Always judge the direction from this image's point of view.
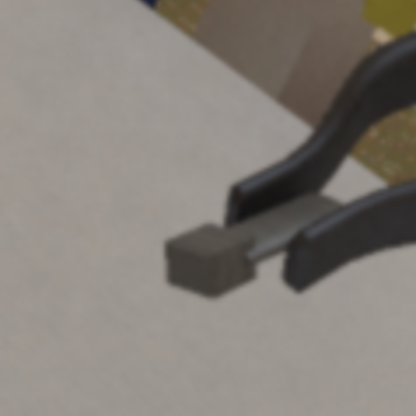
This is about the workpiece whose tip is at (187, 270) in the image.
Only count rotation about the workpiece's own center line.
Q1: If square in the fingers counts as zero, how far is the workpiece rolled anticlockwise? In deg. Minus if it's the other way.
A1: 19
